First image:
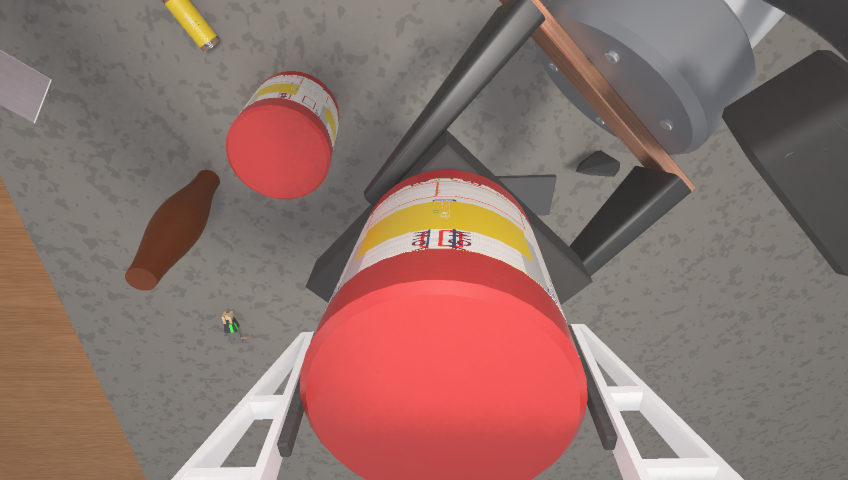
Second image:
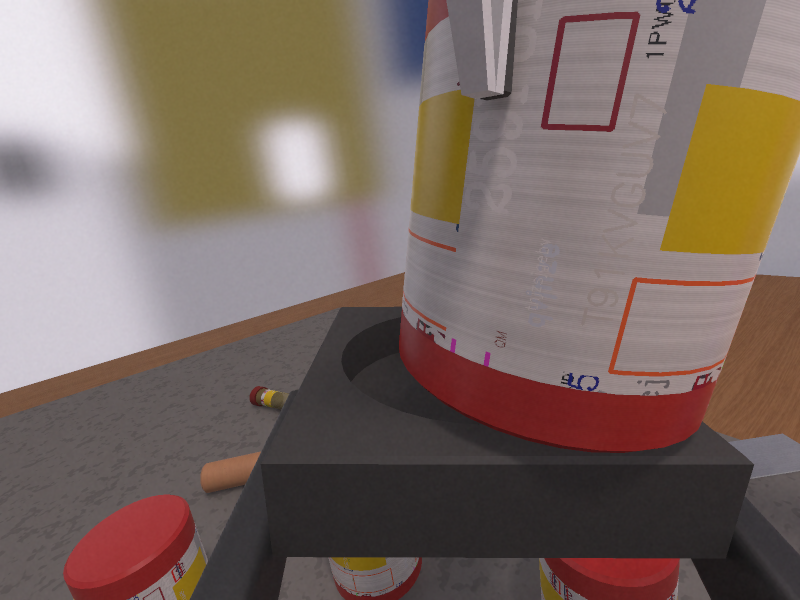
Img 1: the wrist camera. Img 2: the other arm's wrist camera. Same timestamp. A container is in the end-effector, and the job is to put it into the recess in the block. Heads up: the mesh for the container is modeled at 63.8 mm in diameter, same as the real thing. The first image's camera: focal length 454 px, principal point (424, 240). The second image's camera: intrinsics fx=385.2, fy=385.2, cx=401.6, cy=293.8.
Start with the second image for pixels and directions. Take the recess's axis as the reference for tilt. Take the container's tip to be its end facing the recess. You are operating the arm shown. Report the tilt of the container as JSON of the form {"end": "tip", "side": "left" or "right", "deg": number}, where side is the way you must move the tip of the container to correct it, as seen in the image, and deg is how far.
{"end": "tip", "side": "right", "deg": 5}
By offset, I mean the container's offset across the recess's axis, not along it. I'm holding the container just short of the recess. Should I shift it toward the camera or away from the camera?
I should shift it away from the camera.
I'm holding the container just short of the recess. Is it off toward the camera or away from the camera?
It's off toward the camera.
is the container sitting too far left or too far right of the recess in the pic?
too far right
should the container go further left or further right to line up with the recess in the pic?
further left
